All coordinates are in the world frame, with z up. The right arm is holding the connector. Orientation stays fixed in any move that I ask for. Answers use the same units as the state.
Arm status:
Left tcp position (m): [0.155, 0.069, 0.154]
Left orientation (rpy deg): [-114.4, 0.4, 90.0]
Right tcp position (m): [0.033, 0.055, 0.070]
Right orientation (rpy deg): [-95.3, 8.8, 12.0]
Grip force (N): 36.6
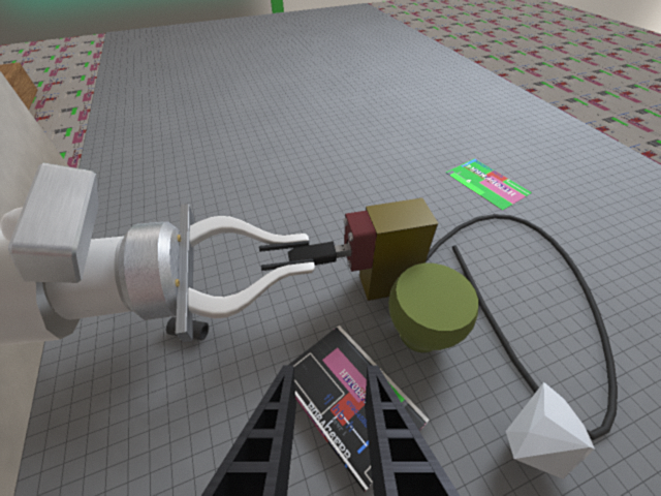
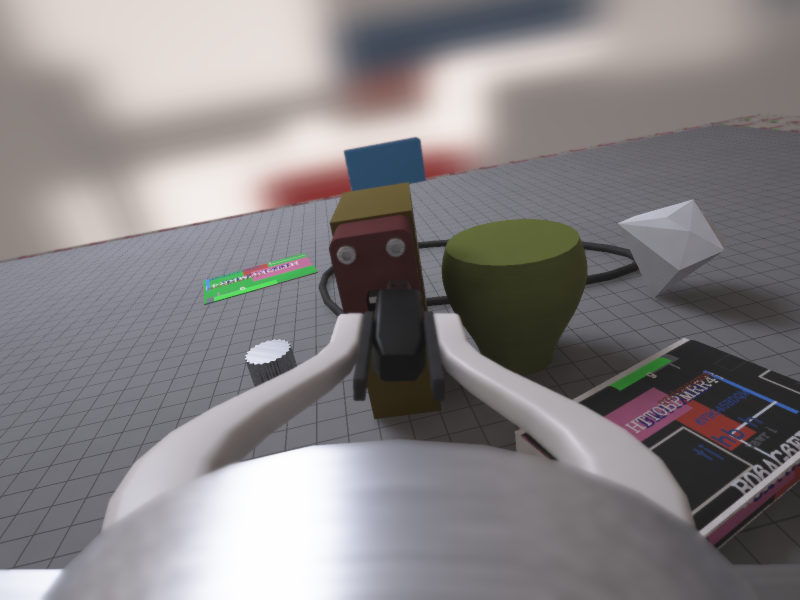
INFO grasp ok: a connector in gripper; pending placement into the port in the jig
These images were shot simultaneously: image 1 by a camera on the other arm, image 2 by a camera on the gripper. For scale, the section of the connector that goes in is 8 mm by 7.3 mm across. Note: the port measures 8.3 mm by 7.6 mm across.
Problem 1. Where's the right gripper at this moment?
[0.033, 0.055, 0.070]

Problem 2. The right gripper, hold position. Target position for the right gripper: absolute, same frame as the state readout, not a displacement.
[0.033, 0.055, 0.070]
